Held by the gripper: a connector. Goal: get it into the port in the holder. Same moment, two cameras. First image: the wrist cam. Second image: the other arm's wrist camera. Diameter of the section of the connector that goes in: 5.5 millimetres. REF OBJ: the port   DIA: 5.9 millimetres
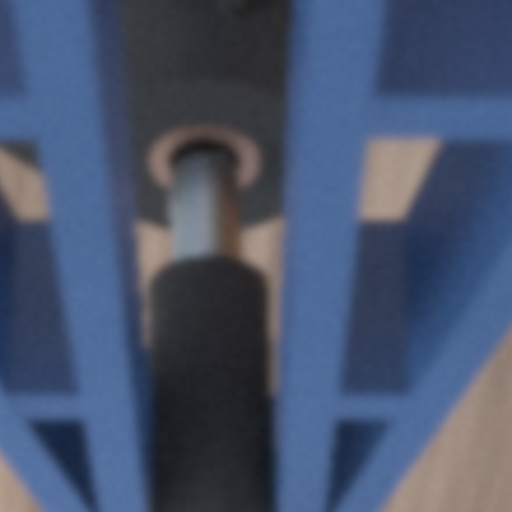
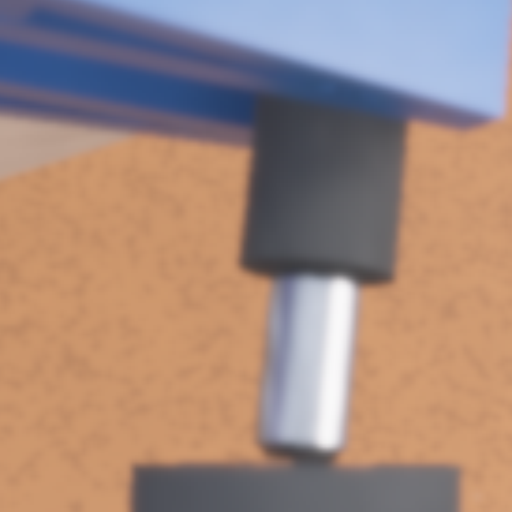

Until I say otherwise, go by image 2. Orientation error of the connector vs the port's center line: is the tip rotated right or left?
left
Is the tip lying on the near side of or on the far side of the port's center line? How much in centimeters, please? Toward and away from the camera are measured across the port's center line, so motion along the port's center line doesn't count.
0.00 cm
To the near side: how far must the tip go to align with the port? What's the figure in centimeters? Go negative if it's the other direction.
0.00
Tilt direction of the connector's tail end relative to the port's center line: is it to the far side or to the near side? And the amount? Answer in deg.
4° to the far side
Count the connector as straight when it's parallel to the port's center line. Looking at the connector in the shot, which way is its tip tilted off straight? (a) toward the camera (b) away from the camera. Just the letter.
a
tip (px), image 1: (204, 164)
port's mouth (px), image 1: (204, 161)
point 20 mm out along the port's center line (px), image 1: (203, 375)
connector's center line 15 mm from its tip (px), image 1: (209, 332)
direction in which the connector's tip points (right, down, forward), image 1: [-0.03, -0.94, 0.35]
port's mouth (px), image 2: (298, 464)
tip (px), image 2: (298, 459)
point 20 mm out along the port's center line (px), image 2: (307, 126)
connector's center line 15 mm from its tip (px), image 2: (323, 208)
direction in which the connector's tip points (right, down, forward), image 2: [-0.07, 0.98, -0.21]
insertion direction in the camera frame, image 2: [-0.01, 0.99, -0.14]
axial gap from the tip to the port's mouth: 0.03 cm
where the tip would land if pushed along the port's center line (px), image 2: (298, 464)
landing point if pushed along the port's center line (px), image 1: (204, 161)
